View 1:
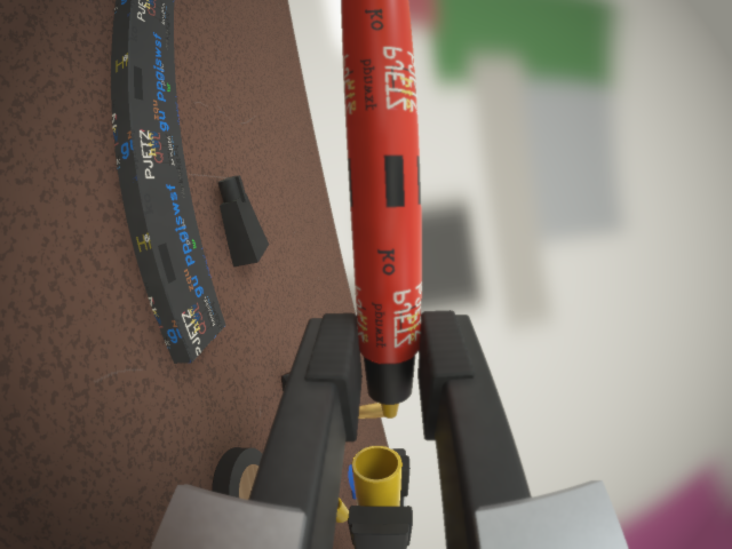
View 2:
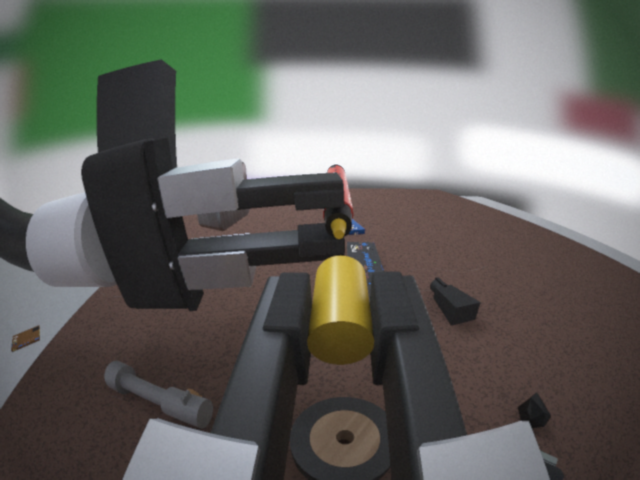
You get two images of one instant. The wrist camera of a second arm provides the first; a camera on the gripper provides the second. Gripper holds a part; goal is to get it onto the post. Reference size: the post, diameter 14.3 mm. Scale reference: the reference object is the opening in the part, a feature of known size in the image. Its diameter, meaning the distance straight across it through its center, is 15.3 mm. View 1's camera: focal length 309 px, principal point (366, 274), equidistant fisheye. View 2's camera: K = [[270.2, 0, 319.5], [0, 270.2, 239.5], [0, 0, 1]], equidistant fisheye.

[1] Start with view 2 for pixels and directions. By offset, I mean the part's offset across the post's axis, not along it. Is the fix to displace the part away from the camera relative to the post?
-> No
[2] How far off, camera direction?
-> 4.8 mm too far from the camera.
